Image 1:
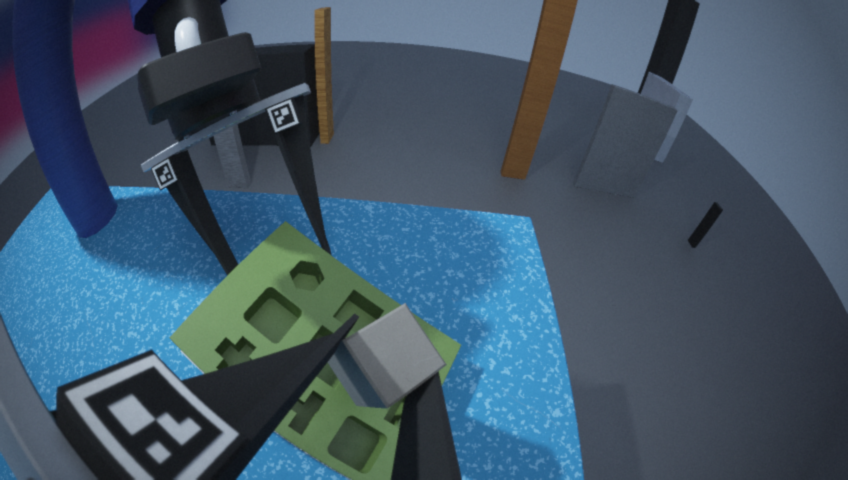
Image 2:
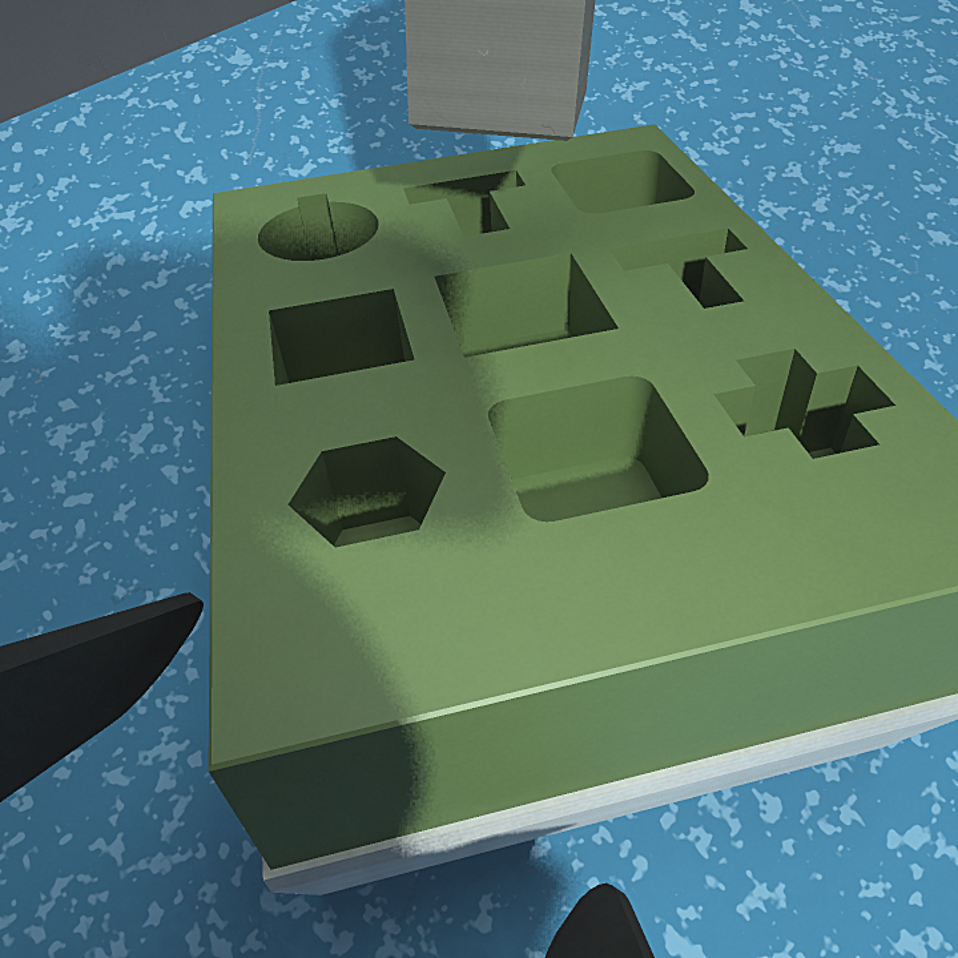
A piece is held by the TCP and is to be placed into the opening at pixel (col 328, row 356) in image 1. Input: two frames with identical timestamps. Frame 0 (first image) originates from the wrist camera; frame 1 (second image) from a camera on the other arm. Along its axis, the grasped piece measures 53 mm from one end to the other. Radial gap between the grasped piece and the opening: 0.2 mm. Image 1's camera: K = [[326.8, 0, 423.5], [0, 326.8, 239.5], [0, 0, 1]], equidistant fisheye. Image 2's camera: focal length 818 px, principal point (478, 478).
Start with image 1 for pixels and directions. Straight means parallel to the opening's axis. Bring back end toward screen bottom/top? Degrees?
Toward screen top, 6°
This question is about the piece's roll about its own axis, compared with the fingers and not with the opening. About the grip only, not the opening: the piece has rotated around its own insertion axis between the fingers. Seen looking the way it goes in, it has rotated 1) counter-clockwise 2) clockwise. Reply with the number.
2
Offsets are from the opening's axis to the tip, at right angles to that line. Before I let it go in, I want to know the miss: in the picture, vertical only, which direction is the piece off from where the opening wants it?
Down
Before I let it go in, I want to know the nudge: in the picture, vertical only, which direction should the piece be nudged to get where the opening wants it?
Up
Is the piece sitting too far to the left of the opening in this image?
No
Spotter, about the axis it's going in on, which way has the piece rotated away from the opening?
Clockwise
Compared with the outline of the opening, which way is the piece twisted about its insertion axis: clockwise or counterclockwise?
It's twisted clockwise.
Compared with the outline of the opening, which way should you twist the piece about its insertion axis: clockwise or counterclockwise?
Twist it counterclockwise.
